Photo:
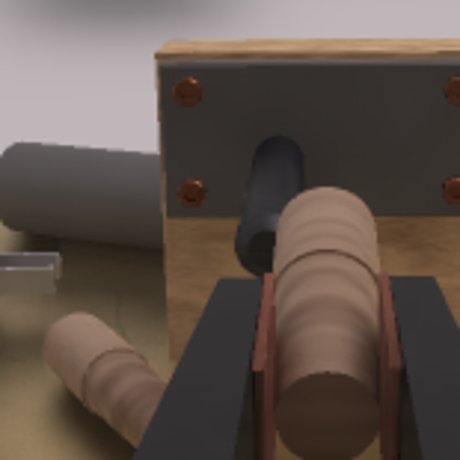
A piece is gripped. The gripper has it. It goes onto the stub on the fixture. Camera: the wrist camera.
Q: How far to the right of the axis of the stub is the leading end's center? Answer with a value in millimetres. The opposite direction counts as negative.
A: 8.4

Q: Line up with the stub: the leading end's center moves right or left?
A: Left

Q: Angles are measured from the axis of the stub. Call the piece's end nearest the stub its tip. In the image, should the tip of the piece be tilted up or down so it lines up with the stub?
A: down

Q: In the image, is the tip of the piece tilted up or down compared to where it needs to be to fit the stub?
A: up

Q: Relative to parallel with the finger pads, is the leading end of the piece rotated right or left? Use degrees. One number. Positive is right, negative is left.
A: 0

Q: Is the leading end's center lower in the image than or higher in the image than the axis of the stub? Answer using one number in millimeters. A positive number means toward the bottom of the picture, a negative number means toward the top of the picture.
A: -3.0

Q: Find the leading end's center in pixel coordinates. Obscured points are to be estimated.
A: [326, 233]

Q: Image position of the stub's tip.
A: [268, 249]

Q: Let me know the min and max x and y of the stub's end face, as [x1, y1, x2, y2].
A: [247, 229, 288, 269]

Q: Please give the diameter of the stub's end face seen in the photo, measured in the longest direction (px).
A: 41 px

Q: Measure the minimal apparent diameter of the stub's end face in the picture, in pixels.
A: 40 px

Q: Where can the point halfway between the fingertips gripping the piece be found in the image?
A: [327, 346]

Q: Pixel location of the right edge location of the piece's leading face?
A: [376, 233]

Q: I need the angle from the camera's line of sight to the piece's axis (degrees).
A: 20 degrees

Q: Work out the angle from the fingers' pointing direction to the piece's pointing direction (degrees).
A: 2 degrees

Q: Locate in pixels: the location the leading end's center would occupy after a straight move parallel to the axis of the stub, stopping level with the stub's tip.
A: [326, 229]
